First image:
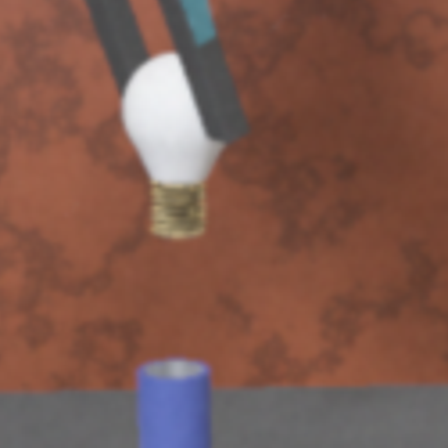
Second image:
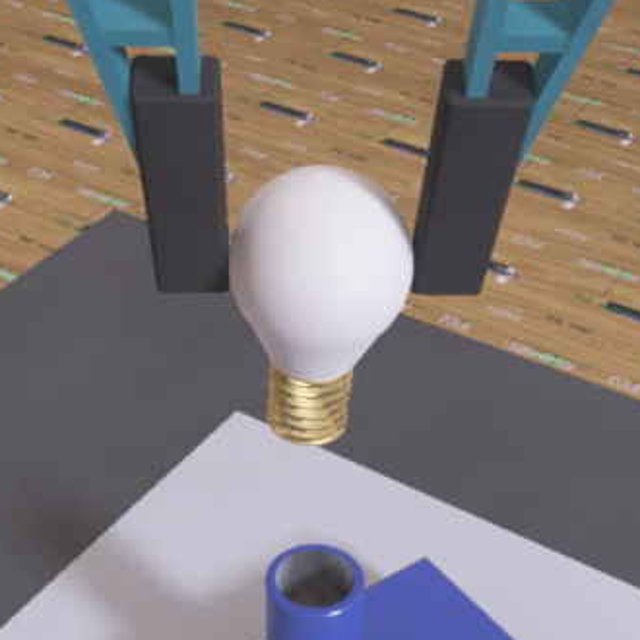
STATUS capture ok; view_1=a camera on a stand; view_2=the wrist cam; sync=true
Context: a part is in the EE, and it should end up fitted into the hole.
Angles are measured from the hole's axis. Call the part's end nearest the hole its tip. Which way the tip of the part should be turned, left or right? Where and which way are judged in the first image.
It should be turned to the right.

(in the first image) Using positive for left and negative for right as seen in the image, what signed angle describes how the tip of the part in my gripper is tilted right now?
2°

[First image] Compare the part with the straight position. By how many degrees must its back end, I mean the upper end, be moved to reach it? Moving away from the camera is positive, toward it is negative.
+2°

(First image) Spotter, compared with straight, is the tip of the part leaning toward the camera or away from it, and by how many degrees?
Away from the camera, 2°

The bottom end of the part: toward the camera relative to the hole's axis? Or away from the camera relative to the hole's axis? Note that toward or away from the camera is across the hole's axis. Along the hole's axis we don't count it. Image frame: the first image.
Away

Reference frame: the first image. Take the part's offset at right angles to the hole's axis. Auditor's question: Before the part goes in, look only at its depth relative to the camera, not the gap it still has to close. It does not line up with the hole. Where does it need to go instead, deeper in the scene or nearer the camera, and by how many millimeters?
Nearer the camera, 4.3 mm
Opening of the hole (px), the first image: (173, 369)
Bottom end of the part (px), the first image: (178, 230)
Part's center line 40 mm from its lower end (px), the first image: (179, 74)
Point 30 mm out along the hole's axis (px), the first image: (170, 255)
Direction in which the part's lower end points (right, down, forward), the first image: [-0.02, 0.94, 0.34]
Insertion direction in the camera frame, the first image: [0.01, 0.95, 0.31]
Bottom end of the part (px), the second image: (306, 421)
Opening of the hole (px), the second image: (315, 578)
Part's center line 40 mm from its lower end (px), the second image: (325, 208)
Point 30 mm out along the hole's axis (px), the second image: (320, 461)
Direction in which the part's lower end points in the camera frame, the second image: [-0.06, 0.69, 0.73]
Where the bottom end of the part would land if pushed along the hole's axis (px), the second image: (301, 562)
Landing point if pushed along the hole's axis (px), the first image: (182, 364)

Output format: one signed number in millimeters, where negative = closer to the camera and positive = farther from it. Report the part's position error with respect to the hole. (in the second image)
4.1

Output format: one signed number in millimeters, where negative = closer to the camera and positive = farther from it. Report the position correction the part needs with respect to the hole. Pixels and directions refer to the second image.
-4.1
